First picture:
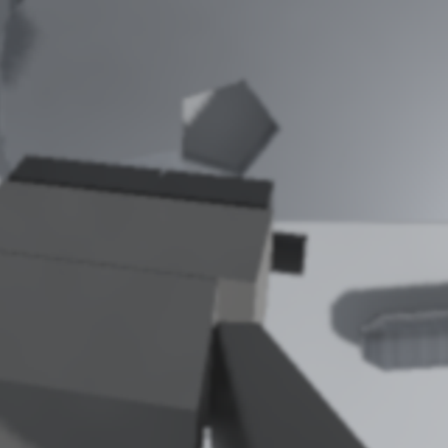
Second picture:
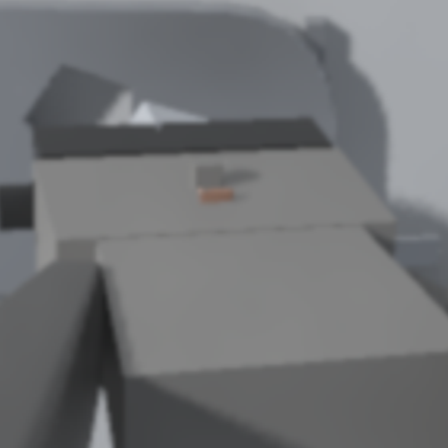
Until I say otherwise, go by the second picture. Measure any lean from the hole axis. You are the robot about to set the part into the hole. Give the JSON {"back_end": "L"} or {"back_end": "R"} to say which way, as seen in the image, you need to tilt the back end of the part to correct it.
{"back_end": "L"}
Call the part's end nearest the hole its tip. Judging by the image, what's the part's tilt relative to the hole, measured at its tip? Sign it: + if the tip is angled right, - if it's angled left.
-13°
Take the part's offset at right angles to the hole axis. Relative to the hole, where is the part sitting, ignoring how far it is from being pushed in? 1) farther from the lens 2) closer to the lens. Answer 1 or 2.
2
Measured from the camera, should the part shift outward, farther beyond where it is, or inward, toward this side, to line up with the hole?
Outward
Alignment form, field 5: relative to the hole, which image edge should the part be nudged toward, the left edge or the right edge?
Left edge
